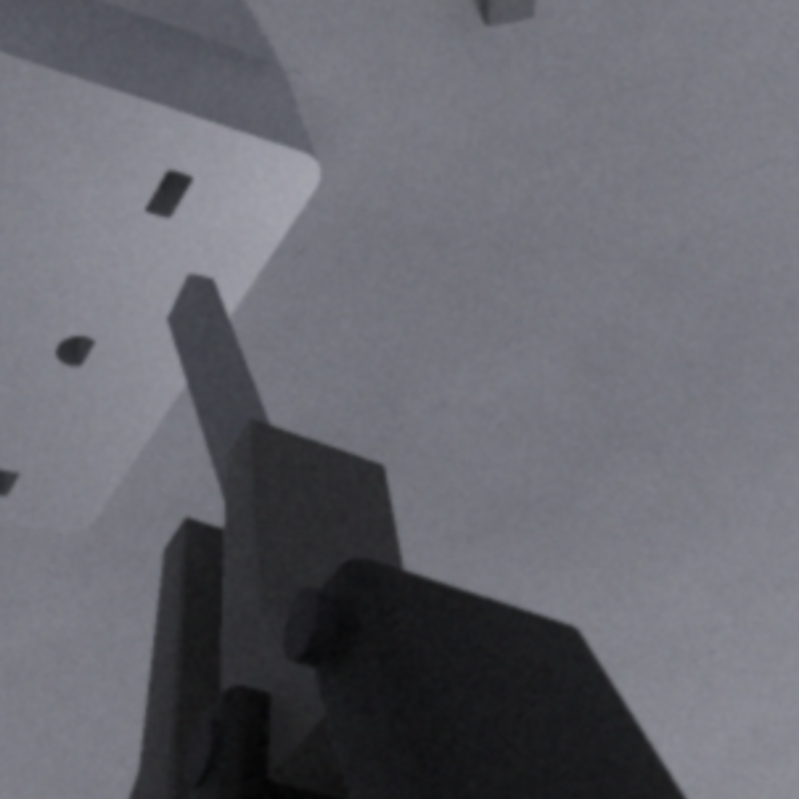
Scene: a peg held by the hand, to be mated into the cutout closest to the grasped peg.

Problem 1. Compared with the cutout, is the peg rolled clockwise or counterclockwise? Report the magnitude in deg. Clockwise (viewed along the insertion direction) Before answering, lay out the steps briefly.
Across its tip, its midline runs from [176, 297] to [204, 303]
Matched to the cutout, that would run from [177, 296] to [204, 304]
So it's rolled about 2° counterclockwise
Answer: 2 degrees counterclockwise

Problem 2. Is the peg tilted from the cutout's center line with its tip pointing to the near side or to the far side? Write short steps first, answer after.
Tip at [190, 300]
20 mm back along its center line: [227, 406]
If it were straight, that would be at [217, 428]
The difference has a component of 17.6 px to the near side
At about 6.12 px/mm, that's 17.6 / 6.12 = 2.9 mm
Its rear end leans asin(2.9 / 20) = 8° that way, so its tip points to the far side
Answer: far side

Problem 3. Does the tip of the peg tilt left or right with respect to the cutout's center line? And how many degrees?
4 degrees left

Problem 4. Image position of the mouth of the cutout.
[169, 194]

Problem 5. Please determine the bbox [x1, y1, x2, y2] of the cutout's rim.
[143, 168, 195, 219]

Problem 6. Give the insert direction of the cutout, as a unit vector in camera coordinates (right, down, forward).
[-0.19, -0.65, 0.74]

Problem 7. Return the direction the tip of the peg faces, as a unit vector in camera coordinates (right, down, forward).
[-0.25, -0.52, 0.82]

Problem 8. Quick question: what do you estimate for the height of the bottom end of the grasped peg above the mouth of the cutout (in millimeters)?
20.3

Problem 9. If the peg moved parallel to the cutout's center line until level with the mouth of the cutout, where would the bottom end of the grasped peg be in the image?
[168, 194]
